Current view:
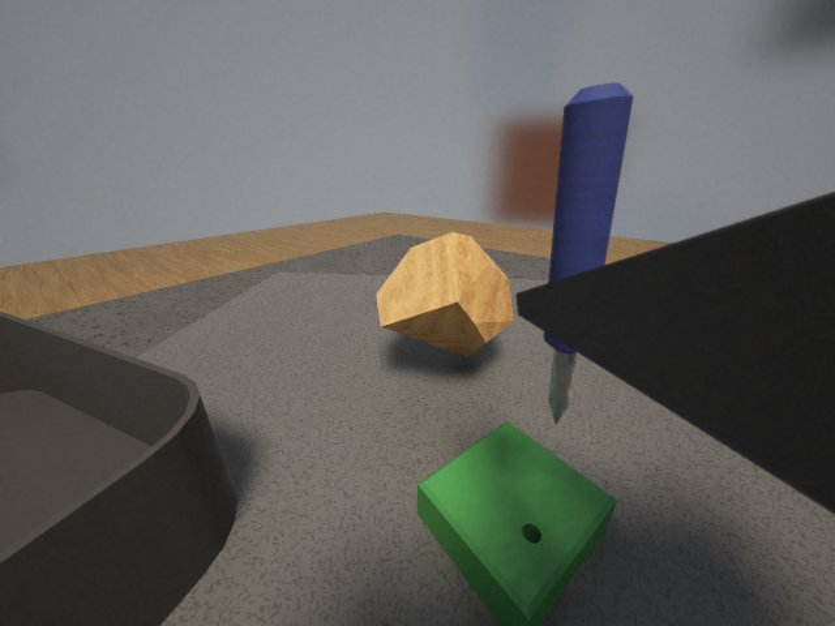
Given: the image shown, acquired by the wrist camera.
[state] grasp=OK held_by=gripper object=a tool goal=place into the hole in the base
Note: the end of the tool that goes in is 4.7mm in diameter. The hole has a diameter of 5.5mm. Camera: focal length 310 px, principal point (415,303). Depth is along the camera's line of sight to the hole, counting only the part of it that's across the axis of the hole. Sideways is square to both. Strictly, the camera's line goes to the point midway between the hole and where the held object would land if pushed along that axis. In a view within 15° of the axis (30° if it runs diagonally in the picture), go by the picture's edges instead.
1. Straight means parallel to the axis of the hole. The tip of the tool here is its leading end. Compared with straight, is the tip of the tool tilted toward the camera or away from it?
The tip is tilted 4° away from the camera.

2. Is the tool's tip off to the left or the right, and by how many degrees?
The right, 4°

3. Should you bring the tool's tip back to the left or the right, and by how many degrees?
The left, 4°

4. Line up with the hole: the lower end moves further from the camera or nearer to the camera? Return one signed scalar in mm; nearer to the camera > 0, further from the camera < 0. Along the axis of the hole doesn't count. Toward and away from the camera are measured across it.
+2.3

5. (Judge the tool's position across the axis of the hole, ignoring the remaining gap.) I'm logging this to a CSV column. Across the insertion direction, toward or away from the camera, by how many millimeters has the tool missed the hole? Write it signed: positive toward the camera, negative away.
-2.3

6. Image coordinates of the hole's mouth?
(531,533)

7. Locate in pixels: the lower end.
(556,422)

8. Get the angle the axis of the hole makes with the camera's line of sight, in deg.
34°

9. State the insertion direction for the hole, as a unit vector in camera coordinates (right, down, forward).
[0.00, 0.92, 0.40]

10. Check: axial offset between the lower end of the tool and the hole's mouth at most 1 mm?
No

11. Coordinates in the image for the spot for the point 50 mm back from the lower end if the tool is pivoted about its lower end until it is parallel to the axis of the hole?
(603,218)

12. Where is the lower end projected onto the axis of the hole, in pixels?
(556,429)

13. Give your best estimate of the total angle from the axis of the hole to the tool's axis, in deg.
6°
